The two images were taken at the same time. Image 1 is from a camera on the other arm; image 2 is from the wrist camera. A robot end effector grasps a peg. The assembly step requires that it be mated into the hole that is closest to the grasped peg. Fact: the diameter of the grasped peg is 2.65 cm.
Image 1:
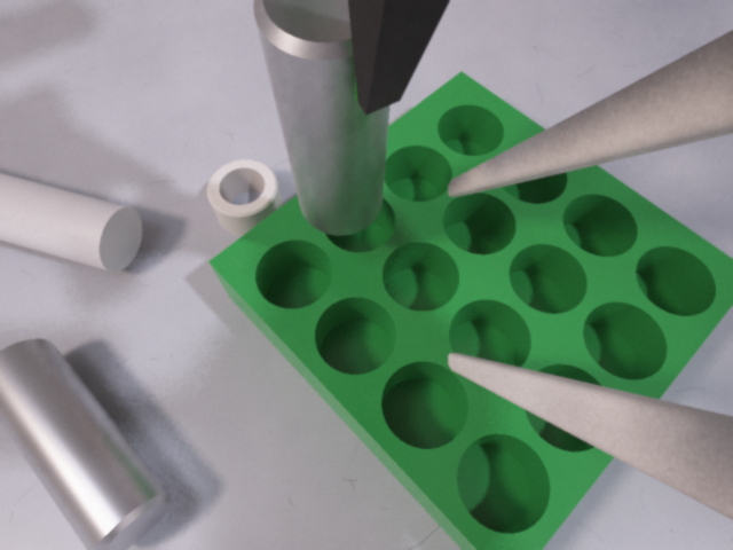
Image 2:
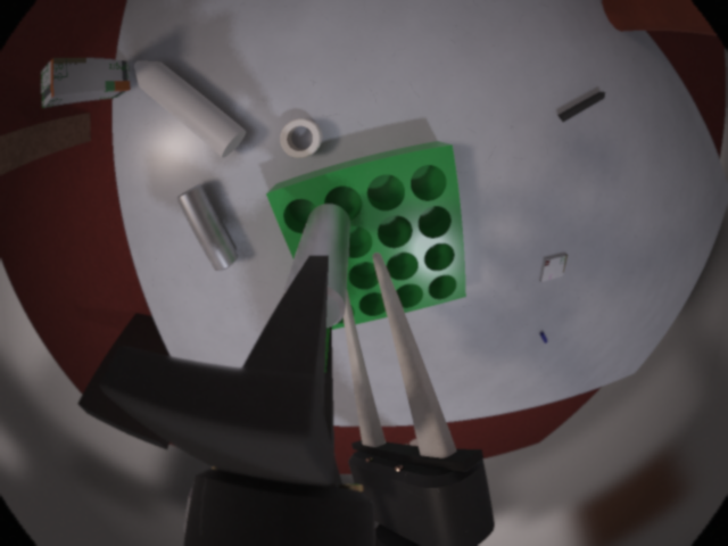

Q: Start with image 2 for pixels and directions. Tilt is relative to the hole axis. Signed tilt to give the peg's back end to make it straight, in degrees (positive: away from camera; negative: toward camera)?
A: -6°
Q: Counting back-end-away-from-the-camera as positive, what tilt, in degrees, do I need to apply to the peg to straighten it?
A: -6 degrees
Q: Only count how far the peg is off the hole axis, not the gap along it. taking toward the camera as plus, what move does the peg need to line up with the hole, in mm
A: +5.0 mm
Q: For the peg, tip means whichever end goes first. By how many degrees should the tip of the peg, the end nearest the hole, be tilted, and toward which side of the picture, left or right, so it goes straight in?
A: 2° to the left
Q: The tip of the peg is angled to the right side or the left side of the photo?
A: It is angled to the right side.
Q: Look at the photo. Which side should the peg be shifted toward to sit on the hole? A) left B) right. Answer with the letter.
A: B
